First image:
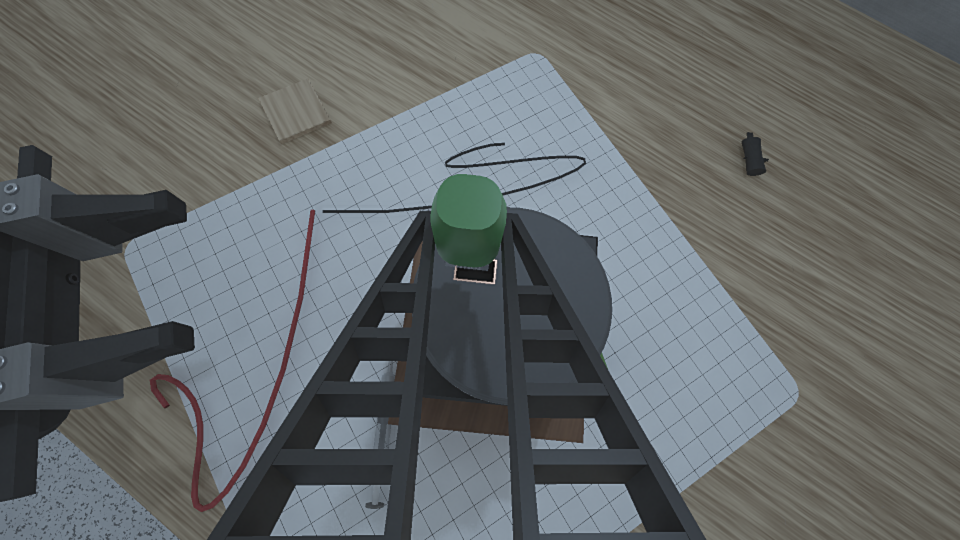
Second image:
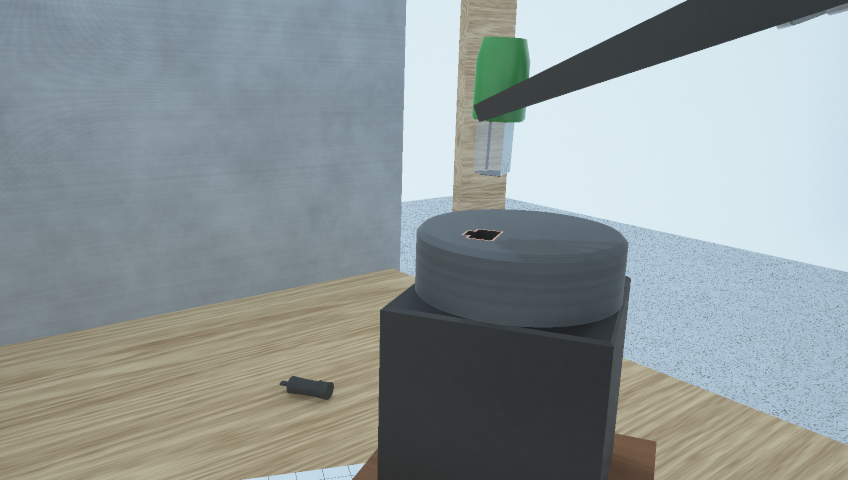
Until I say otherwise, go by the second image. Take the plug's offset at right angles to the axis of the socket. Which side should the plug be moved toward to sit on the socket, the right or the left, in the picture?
left
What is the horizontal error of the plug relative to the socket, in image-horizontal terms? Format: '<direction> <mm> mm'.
right 2 mm
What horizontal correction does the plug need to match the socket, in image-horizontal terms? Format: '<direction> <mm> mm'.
left 2 mm
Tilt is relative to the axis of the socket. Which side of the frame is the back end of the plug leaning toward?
Right
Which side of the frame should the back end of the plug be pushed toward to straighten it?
Left
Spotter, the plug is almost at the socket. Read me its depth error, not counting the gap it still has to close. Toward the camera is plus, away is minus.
+3 mm
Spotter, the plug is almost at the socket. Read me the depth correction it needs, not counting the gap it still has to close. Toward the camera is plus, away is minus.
-3 mm
